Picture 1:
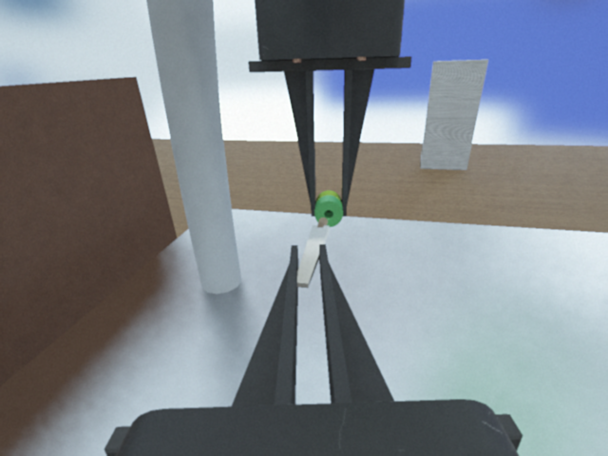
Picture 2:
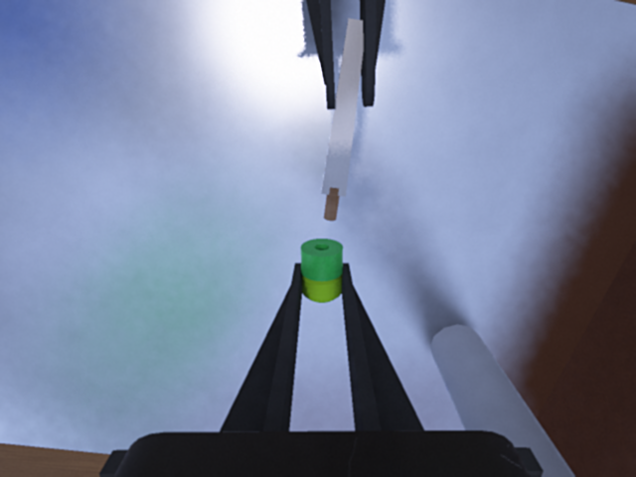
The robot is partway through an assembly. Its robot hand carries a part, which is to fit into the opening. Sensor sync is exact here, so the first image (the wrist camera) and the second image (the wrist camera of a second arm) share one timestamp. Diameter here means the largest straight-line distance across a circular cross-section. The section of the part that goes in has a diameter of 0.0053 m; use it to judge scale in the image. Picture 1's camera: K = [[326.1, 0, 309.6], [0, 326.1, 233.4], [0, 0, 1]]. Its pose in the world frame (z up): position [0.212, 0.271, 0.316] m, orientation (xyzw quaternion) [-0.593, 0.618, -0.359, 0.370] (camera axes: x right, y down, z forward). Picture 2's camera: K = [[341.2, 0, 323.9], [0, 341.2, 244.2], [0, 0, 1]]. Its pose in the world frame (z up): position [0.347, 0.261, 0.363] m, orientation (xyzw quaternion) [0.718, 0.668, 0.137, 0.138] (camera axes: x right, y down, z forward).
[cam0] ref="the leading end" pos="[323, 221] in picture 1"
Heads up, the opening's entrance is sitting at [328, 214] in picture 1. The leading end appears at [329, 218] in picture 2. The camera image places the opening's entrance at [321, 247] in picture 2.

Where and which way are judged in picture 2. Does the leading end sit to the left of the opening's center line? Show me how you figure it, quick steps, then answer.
Leading end at [329, 218], opening at [321, 247]
Gap along the axis ≈ 13.3 mm
Pushed straight in, it lands at [329, 247]
Its miss has a component of 7.7 px right
Scale that way ≈ 2.33 px/mm
Offset = 7.7 / 2.33 = 3.3 mm
So: no
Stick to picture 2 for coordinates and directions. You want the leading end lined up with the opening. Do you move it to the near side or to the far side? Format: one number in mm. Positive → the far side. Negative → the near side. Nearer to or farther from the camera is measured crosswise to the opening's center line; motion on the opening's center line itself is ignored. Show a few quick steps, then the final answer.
Picture 2: leading end at [329, 218], opening at [321, 247]
Picture 1: leading end at [323, 221], opening at [328, 214]
Let g be the gap along the axis, d the offset away from picture 2's camera, and s the offset to the right in picture 2
s ≈ 3.3 mm
In picture 2 it looks 11.7 mm out along the axis: 0.9 g + 0.43 d - 0.01 s = 11.7
In picture 1 it looks 4.1 mm out along the axis: 0.37 g + 0.93 d - 0.02 s = 4.1
Solving: g = 13.5 mm, d = -0.9 mm
So: 0.9
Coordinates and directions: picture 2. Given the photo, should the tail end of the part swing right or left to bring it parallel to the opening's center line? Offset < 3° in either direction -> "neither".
left
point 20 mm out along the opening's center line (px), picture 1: [328, 227]
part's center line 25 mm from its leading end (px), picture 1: [317, 239]
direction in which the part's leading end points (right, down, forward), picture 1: [0.17, -0.42, 0.89]
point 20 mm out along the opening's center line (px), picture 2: [321, 202]
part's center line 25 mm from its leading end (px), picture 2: [338, 157]
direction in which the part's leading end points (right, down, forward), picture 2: [-0.12, 0.90, 0.42]
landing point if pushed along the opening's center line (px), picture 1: [323, 213]
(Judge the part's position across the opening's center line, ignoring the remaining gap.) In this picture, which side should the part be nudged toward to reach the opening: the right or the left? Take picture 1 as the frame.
It should be nudged toward the right.
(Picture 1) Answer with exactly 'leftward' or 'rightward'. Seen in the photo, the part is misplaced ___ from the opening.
leftward
